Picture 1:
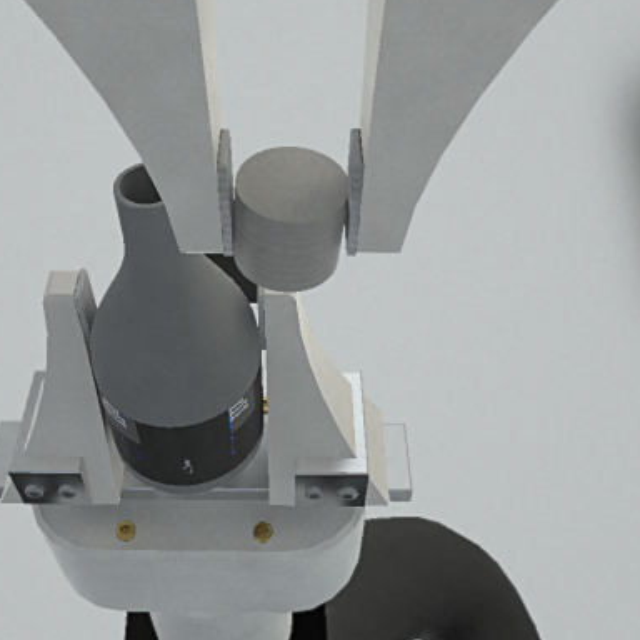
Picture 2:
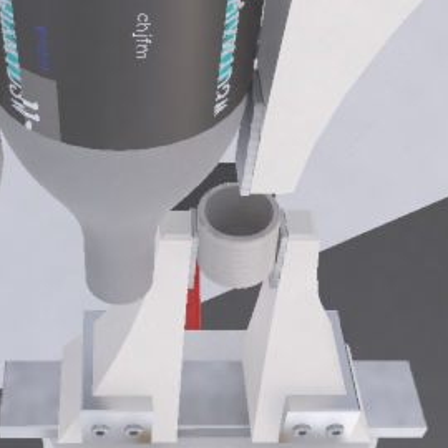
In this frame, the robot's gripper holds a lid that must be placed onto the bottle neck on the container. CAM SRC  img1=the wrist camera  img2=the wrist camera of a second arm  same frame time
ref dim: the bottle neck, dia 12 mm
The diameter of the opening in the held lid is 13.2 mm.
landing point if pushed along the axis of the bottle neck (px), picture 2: (239,207)
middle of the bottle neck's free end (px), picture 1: (148,183)
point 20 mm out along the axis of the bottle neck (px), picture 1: (131,83)
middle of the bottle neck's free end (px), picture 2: (119,277)
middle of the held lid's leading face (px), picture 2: (238,210)
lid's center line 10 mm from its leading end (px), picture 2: (236,243)
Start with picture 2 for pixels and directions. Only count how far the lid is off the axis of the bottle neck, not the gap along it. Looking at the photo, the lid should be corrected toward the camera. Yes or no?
Yes
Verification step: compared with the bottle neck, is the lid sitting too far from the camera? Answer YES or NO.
YES
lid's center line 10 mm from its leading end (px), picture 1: (290,205)
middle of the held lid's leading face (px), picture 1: (286,253)
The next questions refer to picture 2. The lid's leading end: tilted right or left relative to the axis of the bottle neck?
left
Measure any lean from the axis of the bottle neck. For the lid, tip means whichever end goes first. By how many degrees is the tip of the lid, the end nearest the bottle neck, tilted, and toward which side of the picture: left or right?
4° to the left
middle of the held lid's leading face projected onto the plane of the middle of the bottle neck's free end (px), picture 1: (286,257)
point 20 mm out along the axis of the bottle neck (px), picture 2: (119,339)
